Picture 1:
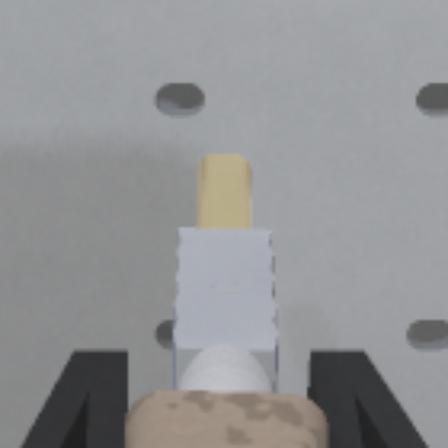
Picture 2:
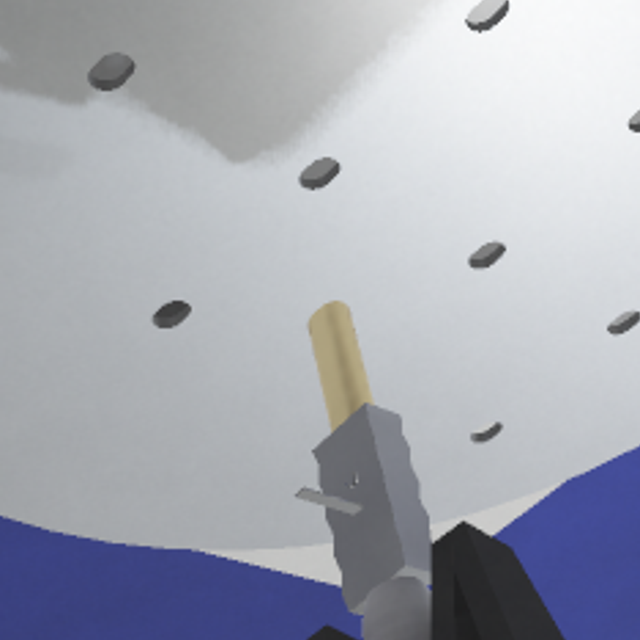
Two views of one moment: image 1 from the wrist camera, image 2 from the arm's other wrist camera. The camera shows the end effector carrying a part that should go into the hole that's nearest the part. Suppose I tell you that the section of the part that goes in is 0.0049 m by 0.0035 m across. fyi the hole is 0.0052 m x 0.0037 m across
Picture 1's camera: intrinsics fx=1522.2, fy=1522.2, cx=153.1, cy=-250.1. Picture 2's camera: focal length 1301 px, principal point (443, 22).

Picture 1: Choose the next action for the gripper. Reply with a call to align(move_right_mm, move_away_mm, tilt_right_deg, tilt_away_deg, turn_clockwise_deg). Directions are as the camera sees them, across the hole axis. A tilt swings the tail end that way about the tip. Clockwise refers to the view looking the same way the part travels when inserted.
align(-3.9, 0.8, 2, 0, 0)
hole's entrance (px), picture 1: (180, 99)
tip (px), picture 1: (224, 169)
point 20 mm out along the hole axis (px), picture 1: (183, 198)
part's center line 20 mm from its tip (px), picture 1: (224, 292)
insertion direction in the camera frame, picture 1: [0.00, -0.23, 0.97]
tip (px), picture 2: (328, 316)
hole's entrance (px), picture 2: (319, 173)
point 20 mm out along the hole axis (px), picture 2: (350, 317)
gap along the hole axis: 16.6 mm
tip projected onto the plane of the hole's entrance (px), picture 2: (304, 198)
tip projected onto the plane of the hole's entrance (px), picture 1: (217, 90)
